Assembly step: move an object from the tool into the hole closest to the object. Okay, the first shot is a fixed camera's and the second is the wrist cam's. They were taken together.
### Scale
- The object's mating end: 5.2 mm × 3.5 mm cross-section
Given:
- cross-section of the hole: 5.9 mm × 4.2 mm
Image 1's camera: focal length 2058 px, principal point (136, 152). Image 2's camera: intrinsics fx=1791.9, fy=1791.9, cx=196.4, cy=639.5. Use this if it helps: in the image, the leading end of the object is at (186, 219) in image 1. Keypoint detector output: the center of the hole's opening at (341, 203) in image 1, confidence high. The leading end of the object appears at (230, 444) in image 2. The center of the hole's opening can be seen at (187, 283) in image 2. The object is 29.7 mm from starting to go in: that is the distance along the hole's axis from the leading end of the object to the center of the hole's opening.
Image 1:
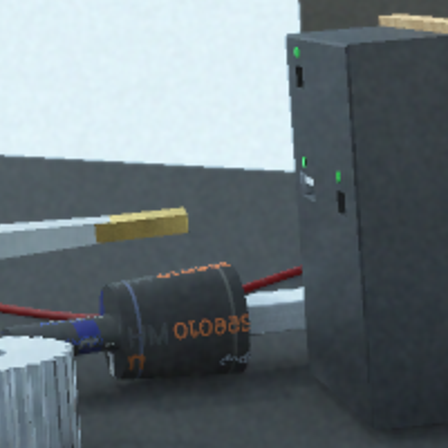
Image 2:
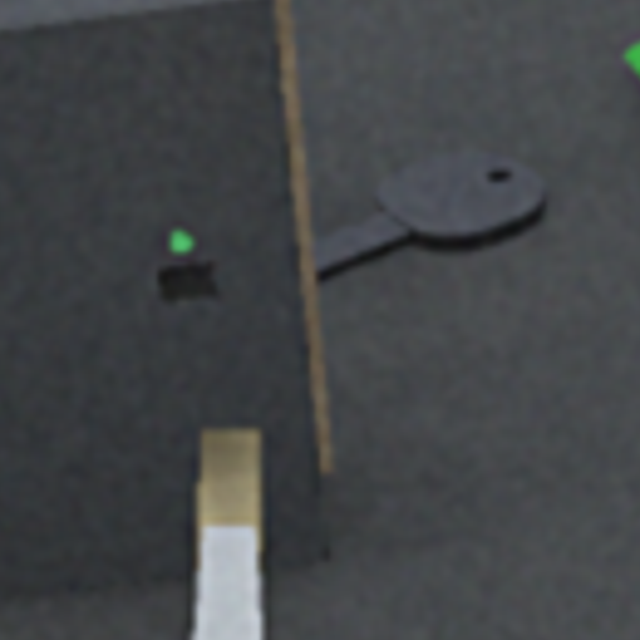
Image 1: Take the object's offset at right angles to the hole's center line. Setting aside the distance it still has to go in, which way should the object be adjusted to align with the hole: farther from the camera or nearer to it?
Farther

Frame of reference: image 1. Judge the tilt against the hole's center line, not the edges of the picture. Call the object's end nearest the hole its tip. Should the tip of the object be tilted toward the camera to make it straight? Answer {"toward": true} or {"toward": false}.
{"toward": false}

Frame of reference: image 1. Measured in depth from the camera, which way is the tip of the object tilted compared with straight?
Toward the camera

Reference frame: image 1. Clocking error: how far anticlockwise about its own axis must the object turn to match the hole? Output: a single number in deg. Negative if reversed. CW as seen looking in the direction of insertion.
6.8
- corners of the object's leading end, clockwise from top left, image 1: (183, 207), (187, 214), (188, 232), (185, 225)
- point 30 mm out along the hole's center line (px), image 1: (182, 218)
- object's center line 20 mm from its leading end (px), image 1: (77, 232)
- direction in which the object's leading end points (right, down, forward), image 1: [0.99, -0.11, 0.08]
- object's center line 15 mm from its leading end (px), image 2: (229, 551)
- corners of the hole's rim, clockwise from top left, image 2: (157, 269), (212, 262), (217, 297), (162, 303)
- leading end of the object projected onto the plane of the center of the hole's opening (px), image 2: (218, 277)
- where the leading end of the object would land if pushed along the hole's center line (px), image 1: (345, 204)
